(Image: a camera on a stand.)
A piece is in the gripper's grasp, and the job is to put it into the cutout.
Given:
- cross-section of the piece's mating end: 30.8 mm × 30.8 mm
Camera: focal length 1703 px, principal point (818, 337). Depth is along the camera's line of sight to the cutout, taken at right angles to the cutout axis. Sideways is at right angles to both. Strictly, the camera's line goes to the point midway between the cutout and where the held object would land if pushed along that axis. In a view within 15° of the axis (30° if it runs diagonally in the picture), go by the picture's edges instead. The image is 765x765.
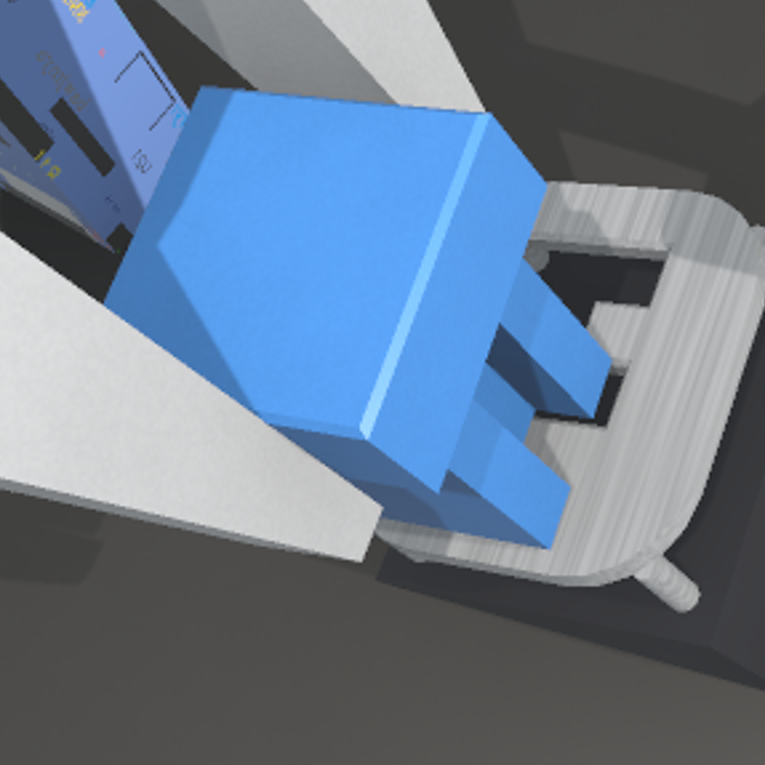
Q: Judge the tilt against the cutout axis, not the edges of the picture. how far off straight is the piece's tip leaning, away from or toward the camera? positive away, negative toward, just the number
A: +6°
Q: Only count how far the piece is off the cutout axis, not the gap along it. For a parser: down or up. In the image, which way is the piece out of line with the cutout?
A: down
